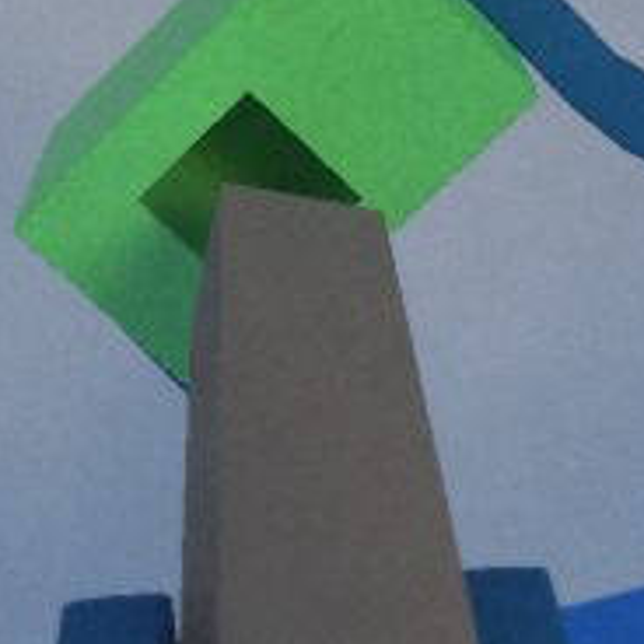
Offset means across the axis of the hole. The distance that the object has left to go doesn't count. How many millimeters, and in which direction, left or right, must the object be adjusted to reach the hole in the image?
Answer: 2.9 mm, left

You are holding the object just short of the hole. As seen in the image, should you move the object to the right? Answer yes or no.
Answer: No

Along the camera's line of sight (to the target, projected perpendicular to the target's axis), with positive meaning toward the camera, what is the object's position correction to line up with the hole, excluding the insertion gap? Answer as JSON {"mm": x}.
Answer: {"mm": 2.6}

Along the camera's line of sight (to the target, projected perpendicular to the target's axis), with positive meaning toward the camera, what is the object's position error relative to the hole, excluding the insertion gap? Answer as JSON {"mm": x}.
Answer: {"mm": -2.6}

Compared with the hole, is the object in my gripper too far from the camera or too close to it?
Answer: It's too far from the camera.

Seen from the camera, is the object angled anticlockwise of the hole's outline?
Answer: Yes

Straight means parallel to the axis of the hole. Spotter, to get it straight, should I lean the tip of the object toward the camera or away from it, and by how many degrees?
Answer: Away from the camera, 2°

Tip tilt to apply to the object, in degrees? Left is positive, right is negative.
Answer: -2°

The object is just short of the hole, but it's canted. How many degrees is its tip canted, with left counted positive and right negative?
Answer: +2°
